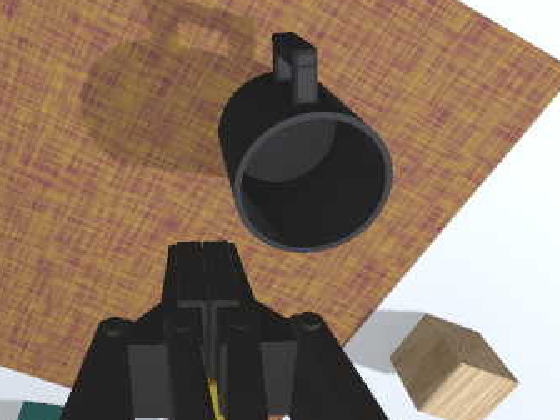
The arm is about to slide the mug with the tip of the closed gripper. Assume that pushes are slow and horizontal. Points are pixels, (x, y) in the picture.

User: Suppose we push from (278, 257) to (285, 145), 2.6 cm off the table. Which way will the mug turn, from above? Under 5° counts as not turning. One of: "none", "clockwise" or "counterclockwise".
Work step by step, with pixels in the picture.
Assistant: In the picture, it goes mostly up.
The center of mass is at (290, 141). Projected to the push's height, it's at (286, 135).
The push's line passes through the center of mass.
Pushing up, through the center of mass, slides it with almost no turn.
Answer: none
